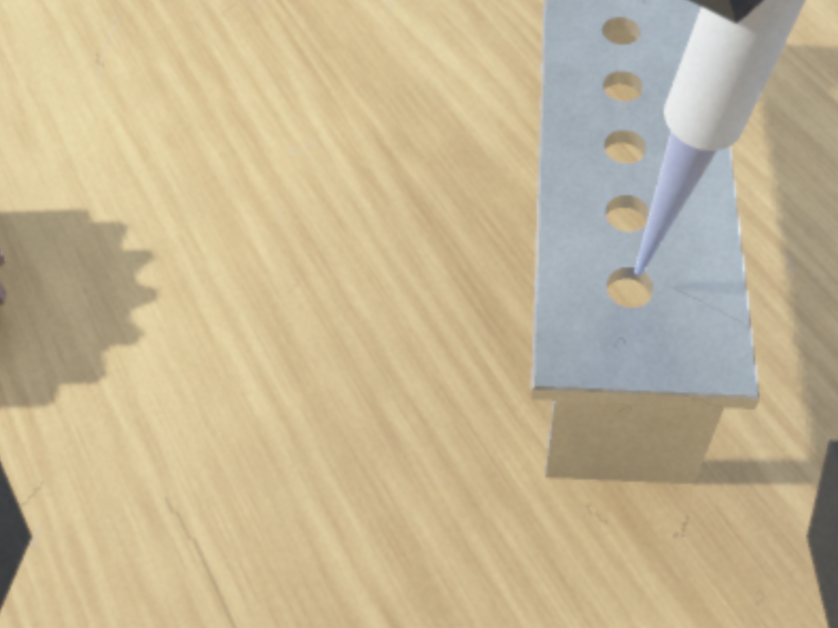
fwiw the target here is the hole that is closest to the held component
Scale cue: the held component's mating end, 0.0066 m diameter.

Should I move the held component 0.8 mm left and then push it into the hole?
No. Tilt the held component's rear end 5.8 degrees left, pivoting on its leading end. Then make that move, and slide it straight in.

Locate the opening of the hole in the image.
[630, 287]

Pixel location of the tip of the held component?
[639, 271]

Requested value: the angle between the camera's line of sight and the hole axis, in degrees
32.0 degrees

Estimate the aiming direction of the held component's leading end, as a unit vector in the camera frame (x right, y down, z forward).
[-0.13, 0.60, 0.79]

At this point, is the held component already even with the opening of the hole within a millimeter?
No

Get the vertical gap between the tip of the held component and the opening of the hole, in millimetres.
4.3 mm

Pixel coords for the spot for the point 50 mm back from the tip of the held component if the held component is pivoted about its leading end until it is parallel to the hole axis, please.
[690, 26]

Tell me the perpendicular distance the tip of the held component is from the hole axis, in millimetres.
0.8 mm
